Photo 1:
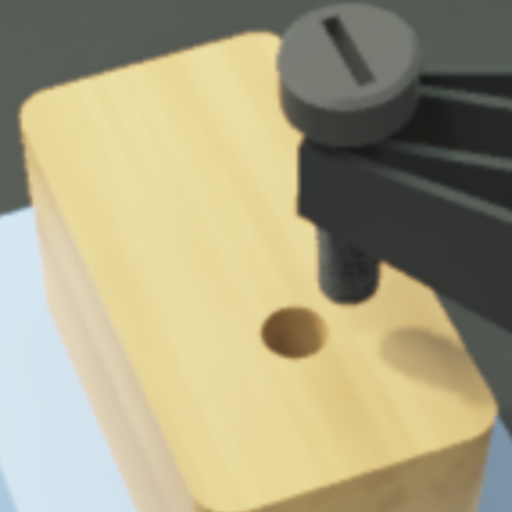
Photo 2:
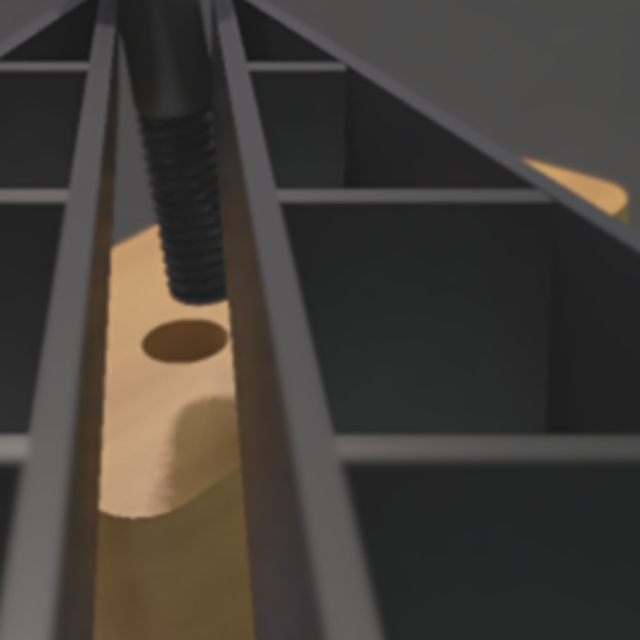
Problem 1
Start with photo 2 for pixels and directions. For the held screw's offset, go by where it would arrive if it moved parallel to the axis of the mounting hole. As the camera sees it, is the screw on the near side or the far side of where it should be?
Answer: the near side

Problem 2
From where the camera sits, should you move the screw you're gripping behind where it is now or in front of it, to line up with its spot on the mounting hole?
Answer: Behind

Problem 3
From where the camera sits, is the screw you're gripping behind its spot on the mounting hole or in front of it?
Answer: In front

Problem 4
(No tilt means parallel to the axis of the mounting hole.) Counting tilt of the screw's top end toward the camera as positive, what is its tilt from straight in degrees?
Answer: -2°

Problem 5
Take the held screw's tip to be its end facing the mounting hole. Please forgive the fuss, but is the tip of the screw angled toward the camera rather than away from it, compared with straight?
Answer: Yes

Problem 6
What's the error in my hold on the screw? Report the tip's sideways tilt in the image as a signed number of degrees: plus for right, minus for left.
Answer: 4°

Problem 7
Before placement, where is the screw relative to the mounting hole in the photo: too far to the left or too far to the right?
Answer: It's too far to the right.

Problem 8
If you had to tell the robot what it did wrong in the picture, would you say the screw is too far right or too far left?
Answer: I'd say it's too far right.
